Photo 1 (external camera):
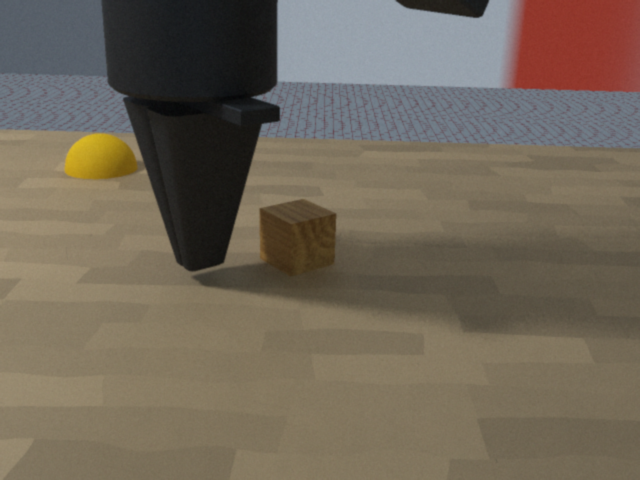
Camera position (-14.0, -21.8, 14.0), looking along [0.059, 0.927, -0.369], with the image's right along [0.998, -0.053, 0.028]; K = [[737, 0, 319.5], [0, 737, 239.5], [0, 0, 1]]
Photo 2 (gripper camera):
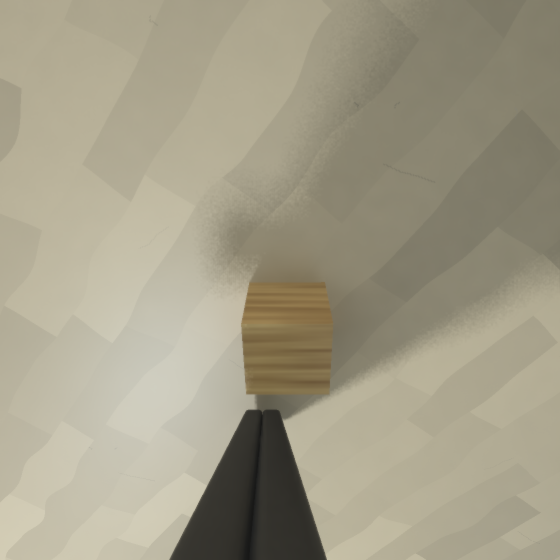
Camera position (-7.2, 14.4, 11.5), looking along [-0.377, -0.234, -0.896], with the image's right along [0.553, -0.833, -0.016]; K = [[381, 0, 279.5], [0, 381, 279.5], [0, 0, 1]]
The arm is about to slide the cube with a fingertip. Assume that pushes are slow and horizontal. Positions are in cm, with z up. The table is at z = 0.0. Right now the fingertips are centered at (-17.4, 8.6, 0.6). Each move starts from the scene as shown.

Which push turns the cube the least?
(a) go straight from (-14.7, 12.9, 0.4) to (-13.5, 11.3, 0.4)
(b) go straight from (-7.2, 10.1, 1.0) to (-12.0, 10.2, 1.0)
(a)

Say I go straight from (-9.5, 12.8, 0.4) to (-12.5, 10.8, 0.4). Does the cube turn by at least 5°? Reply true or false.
false

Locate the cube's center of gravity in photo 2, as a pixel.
(287, 335)

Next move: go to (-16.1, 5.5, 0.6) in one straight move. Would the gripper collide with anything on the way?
No

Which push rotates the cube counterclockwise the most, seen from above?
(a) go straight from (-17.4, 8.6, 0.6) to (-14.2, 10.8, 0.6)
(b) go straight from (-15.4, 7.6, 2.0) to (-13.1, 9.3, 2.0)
(b)

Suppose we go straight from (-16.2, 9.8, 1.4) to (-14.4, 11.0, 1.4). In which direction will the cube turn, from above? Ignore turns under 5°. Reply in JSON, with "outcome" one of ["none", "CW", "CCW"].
{"outcome": "CW"}

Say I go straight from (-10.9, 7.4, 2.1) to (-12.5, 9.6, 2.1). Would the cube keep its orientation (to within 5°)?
Yes.

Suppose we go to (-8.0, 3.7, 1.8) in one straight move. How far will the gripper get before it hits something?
All the way

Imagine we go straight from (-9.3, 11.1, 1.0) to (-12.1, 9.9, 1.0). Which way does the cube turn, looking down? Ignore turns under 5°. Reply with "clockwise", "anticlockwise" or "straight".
clockwise

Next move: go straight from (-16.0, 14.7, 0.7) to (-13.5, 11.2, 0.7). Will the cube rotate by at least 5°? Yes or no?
No
